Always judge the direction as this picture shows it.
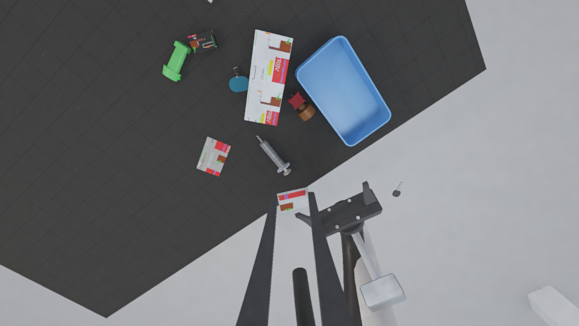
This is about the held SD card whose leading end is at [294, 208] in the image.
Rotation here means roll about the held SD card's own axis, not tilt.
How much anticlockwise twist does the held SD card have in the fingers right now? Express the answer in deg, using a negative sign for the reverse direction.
12
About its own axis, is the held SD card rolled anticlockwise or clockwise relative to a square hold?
Anticlockwise
